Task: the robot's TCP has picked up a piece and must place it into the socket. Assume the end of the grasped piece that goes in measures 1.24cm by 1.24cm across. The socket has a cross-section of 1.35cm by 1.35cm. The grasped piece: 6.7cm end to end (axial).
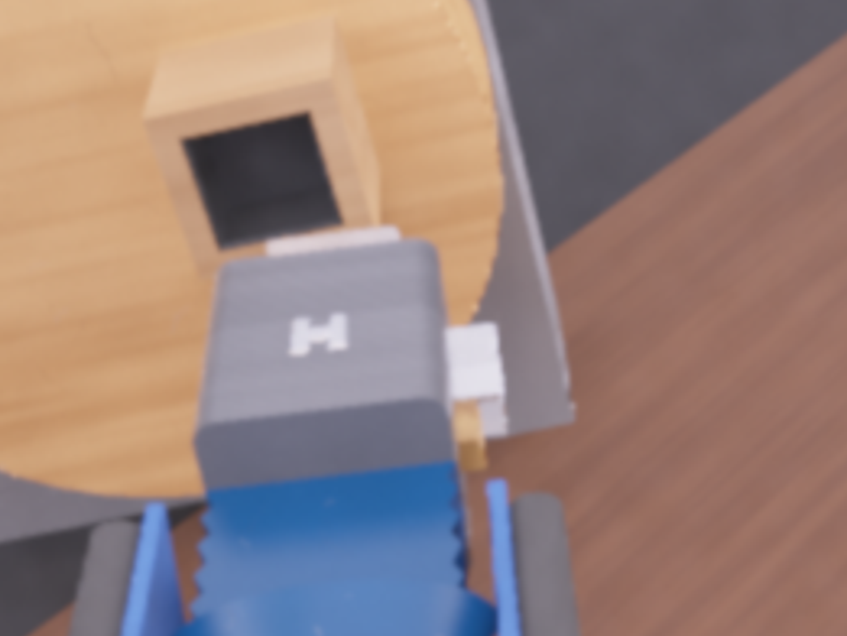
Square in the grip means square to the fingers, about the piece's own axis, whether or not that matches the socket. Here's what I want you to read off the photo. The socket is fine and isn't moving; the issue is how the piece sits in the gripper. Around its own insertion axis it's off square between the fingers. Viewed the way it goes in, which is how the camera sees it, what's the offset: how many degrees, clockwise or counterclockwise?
3.5 degrees counterclockwise

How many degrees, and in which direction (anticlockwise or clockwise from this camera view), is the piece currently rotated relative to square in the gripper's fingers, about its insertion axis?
3.5°, anticlockwise

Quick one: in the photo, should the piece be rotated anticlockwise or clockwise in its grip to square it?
It should be rotated clockwise in its grip.

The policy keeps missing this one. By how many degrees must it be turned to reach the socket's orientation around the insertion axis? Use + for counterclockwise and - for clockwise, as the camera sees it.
6.0°

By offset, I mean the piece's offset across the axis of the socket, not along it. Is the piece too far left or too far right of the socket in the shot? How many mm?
Right, 9 mm

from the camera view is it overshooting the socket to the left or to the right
to the right

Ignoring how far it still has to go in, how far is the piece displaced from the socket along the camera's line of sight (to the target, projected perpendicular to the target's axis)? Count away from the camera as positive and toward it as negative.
-2 mm

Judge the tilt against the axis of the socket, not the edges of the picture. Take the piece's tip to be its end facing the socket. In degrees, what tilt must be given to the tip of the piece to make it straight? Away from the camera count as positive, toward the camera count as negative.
+2.0°

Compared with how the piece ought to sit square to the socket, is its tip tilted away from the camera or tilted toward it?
Toward it

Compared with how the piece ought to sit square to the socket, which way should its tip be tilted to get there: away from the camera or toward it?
Away from the camera
